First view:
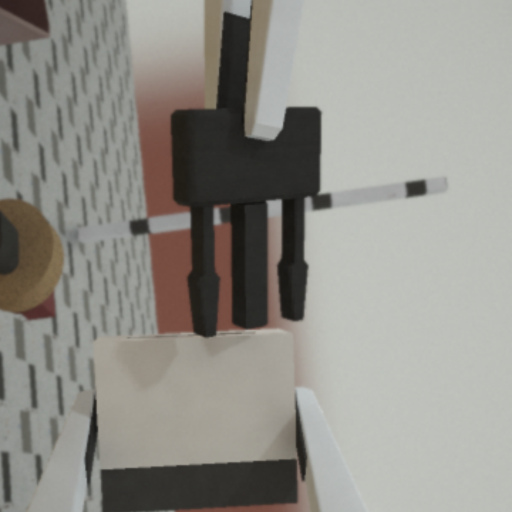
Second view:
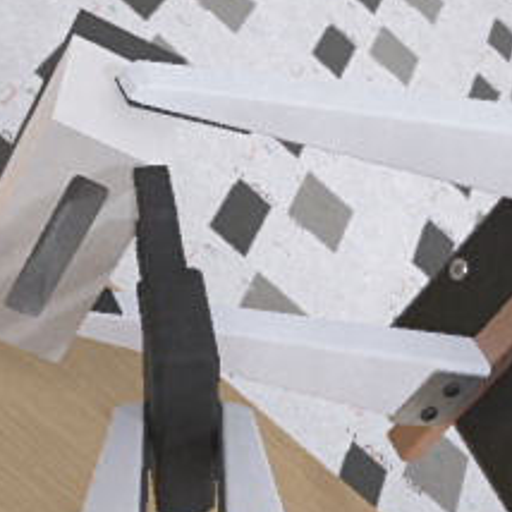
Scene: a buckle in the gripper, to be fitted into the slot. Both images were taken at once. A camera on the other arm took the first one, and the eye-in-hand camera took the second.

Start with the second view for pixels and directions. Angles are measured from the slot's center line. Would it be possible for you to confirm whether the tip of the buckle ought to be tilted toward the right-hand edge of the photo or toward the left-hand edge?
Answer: It ought to be tilted toward the right-hand edge.

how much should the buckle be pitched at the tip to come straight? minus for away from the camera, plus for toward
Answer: -3°

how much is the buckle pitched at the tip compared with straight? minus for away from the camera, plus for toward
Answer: +3°

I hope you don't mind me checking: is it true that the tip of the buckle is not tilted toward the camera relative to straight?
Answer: No

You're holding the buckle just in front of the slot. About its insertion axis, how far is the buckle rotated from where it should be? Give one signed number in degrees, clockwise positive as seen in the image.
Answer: -27°

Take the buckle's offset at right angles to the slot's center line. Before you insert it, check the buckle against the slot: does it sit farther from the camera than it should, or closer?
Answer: Closer

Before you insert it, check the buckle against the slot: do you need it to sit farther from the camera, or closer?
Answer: Farther

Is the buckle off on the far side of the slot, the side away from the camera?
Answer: No

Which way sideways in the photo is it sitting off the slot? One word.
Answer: right

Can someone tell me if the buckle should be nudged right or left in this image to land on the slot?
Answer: It should be nudged left.

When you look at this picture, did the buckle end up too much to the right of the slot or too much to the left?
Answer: right
